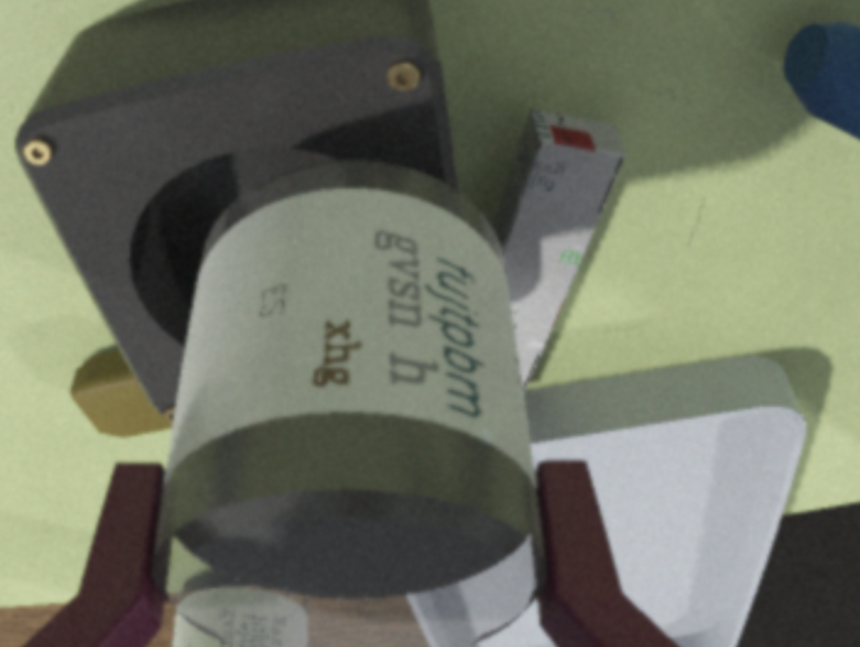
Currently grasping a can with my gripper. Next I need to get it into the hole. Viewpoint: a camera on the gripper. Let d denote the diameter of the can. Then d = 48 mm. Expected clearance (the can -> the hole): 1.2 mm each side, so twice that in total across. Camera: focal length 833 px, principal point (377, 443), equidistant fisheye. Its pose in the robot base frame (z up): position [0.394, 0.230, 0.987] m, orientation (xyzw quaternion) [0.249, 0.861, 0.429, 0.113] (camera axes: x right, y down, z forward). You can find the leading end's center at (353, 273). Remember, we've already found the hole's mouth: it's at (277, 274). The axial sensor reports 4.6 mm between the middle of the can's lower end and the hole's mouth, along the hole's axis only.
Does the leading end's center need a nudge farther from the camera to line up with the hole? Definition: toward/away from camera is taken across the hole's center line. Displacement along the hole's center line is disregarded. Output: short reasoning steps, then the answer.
Leading end at (353, 273), hole at (277, 274)
Gap along the axis ≈ 4.6 mm
Pushed straight in, it lands at (353, 254)
Its miss has a component of 23.4 px closer to the camera
Scale that way ≈ 4.57 px/mm
Offset = 23.4 / 4.57 = 5.1 mm
So: Yes

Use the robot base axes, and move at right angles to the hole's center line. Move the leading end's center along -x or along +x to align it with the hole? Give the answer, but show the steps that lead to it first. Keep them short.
Move right ≈ -12.4 mm, along [-0.80, 0.60, 0.00]
Move farther from the camera ≈ 5.1 mm, along [0.60, 0.80, 0.00]
x: -12.4 × -0.8 + 5.1 × 0.6 = 13.0 mm
So: +x

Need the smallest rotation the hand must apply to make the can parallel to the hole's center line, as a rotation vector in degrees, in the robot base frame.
[2, -2, 0]

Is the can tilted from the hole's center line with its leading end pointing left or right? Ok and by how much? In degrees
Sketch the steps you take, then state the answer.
Leading end at (353, 273)
50 mm back along its center line: (349, 557)
If it were straight, that would be at (353, 547)
The difference has a component of 2.1 px left
At about 8.11 px/mm, that's 2.1 / 8.11 = 0.3 mm
Its rear end leans asin(0.3 / 50) = 0° that way
So: 0°

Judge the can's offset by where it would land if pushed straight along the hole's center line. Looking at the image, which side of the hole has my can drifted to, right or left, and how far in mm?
Right, 12.4 mm

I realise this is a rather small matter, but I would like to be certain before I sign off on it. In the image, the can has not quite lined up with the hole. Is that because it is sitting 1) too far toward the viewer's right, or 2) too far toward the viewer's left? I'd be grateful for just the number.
1

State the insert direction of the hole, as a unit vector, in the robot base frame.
[0.00, 0.00, -1.00]

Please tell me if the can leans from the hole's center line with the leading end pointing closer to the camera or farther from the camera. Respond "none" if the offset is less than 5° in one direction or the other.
none

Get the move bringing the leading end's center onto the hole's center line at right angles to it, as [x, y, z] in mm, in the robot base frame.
[12.9, -3.4, 0.0]

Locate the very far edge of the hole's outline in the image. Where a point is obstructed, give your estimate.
(276, 374)

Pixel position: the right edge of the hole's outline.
(426, 282)

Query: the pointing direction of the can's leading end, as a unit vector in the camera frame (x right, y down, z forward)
[-0.01, -0.83, 0.56]

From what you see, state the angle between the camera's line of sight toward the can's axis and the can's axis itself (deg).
44

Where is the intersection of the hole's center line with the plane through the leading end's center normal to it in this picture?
(275, 293)
